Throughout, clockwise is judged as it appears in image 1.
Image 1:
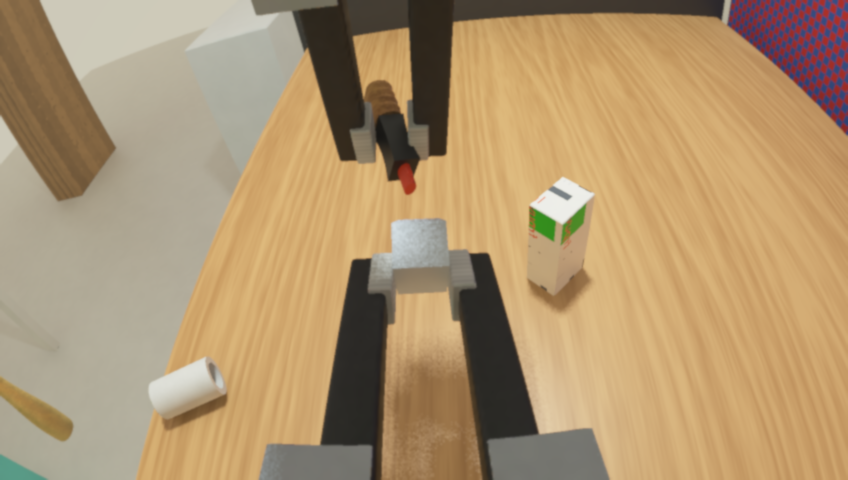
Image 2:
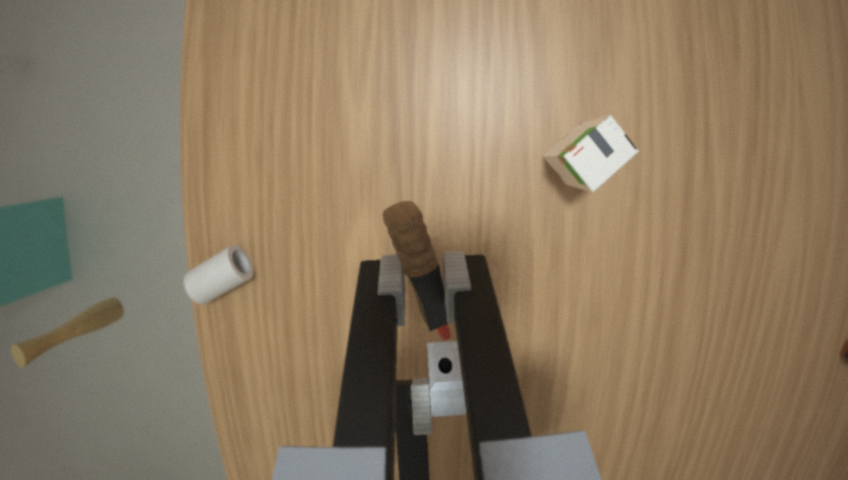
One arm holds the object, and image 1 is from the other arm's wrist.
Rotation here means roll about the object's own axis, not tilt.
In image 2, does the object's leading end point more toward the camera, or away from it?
Away
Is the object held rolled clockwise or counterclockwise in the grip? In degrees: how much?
15 degrees clockwise
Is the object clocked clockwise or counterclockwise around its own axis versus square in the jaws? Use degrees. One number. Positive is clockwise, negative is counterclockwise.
+15
